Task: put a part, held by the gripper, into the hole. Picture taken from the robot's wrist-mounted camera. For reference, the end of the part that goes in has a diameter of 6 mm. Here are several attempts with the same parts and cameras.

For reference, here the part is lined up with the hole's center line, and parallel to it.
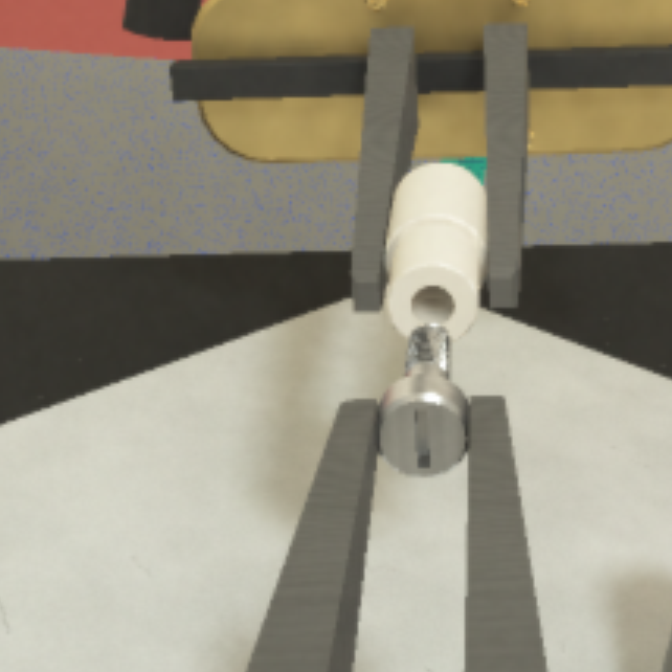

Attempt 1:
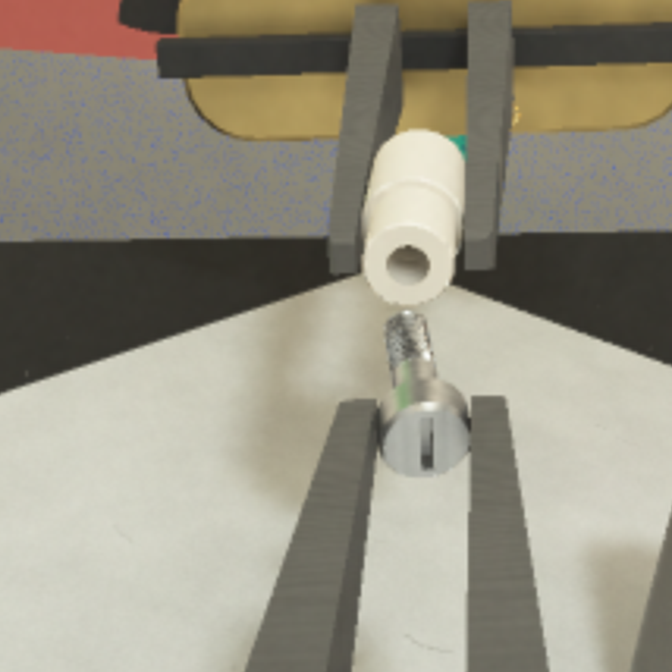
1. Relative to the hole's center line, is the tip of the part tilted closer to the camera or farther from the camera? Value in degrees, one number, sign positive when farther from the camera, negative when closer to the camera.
-7

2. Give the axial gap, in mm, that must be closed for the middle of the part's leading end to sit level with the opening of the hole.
13.2 mm

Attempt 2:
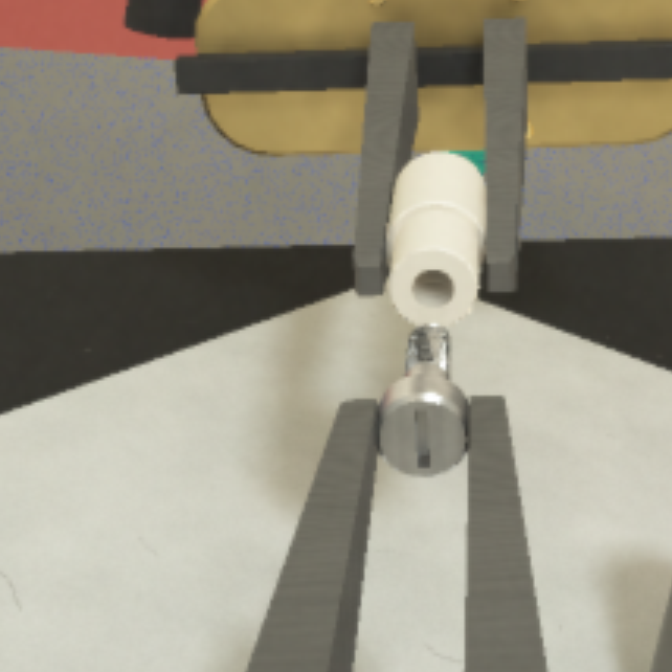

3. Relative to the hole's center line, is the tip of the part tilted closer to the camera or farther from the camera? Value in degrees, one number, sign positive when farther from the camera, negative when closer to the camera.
0

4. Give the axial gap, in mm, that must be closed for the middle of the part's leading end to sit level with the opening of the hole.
15.6 mm

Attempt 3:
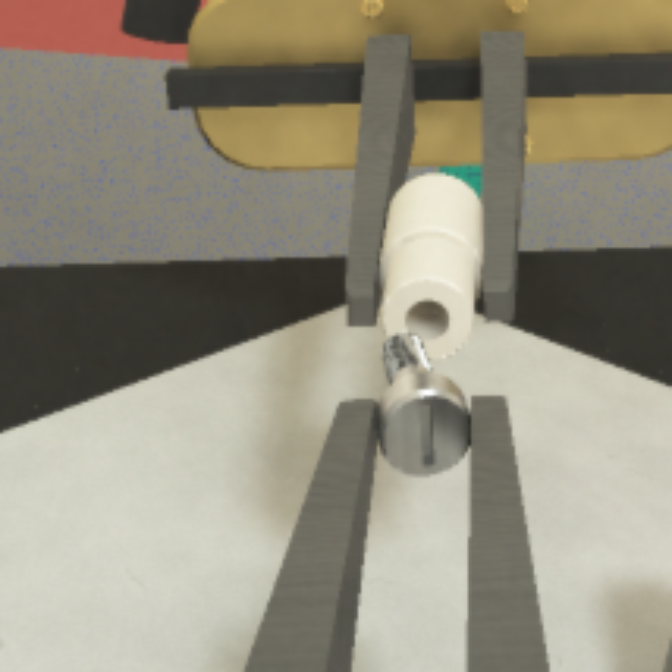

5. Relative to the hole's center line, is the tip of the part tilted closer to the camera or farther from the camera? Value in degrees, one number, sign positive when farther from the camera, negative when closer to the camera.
5

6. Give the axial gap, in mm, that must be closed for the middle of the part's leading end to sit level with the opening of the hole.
8.8 mm
